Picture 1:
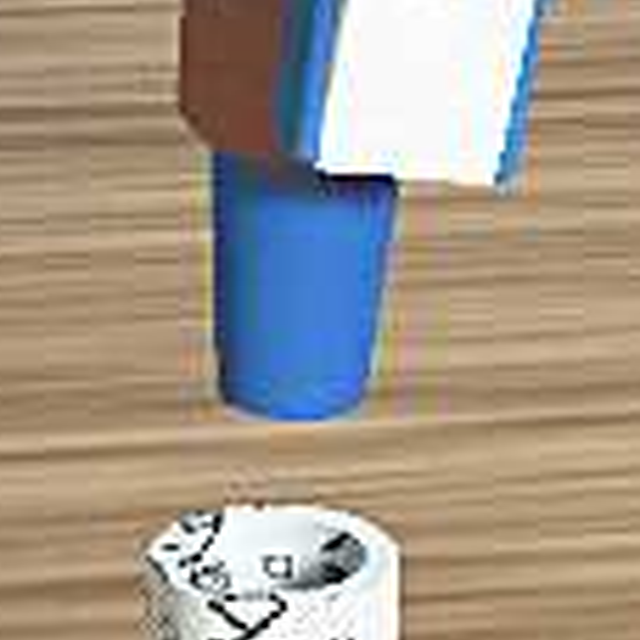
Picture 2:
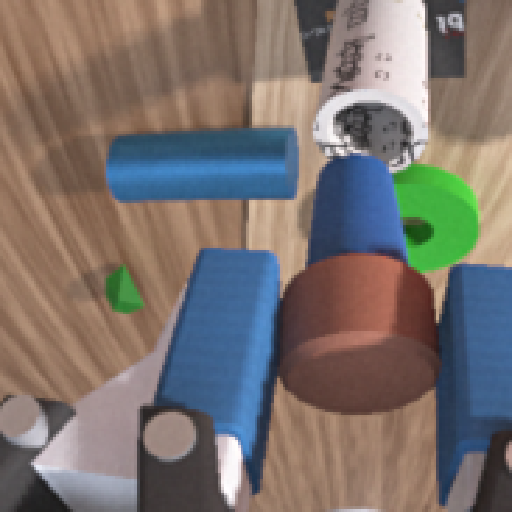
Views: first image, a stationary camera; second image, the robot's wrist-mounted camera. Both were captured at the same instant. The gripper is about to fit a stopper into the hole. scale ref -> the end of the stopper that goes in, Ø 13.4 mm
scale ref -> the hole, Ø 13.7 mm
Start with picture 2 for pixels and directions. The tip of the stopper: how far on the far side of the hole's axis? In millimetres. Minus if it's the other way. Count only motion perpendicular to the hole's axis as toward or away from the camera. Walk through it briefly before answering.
Picture 2: tip at (354, 181), hole at (370, 134)
Picture 1: tip at (291, 387), hole at (274, 554)
Let g be the gap along the axis, d the offset away from picture 2's camera, and s the offset to the right in picture 2
s ≈ -1.8 mm
In picture 2 it looks 7.1 mm out along the axis: 0.66 g + 0.75 d + 0.01 s = 7.1
In picture 1 it looks 12.2 mm out along the axis: 0.91 g - 0.06 d - 0.41 s = 12.2
Solving: g = 12.5 mm, d = -1.5 mm
Answer: -1.5
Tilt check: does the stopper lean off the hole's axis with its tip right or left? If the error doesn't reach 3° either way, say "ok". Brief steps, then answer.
Tip at (354, 181)
30 mm back along its center line: (360, 360)
If it were straight, that would be at (338, 365)
The difference has a component of 21.2 px right
At about 8.58 px/mm, that's 21.2 / 8.58 = 2.5 mm
Its rear end leans asin(2.5 / 30) = 5° that way, so its tip points left
Answer: left
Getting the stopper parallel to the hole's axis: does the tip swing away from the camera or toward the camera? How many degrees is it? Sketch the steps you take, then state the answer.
If it were straight, the stopper would be seen about 45° from end-on
It's seen about 43° from end-on
Its rear end leans 45 - 43 = 2° toward the camera, so its tip points away from the camera
Answer: 2° toward
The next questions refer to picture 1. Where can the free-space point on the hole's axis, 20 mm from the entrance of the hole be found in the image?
(276, 299)
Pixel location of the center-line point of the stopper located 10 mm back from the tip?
(299, 262)
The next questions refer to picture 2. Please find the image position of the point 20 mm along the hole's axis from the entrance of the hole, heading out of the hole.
(363, 227)
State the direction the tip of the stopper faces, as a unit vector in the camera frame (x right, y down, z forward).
[-0.04, -0.82, 0.57]
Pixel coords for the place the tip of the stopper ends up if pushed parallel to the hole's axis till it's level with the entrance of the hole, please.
(360, 126)
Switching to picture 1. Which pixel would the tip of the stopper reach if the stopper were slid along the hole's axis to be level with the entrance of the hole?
(289, 543)
